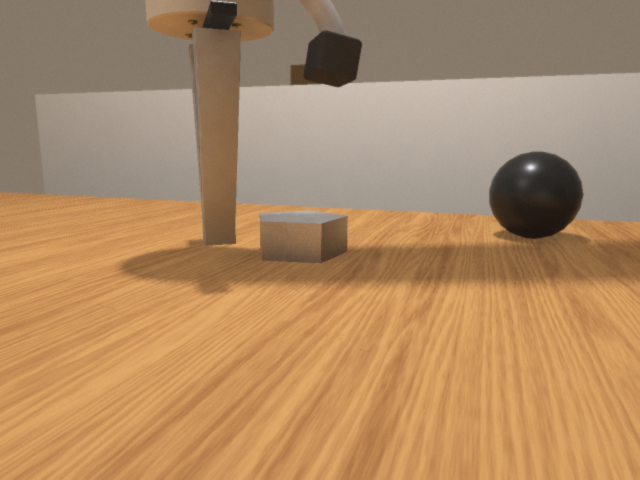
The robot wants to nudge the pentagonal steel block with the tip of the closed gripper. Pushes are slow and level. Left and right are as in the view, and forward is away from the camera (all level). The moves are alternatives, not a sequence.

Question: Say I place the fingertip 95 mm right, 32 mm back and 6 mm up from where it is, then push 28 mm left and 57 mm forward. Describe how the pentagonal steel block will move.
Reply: It slides, and turns counterclockwise by about 40° (seen from above).

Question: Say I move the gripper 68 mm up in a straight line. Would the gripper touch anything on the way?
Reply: No

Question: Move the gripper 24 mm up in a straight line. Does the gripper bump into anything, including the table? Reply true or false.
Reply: false

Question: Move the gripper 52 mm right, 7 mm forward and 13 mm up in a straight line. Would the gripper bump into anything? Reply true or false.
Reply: true

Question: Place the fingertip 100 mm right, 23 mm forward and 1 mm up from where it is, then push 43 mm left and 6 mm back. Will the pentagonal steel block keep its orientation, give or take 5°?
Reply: Yes.

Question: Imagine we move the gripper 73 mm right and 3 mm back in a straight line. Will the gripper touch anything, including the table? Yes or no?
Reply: Yes

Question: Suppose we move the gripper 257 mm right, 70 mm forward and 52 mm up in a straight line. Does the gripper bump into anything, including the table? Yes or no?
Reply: Yes

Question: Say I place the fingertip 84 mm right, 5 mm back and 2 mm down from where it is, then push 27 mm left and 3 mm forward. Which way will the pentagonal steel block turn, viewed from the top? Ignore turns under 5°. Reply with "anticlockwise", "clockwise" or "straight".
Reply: clockwise

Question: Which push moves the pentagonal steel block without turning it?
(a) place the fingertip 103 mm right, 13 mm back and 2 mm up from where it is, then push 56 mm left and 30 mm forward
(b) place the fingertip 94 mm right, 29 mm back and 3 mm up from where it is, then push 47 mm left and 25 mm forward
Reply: (a)
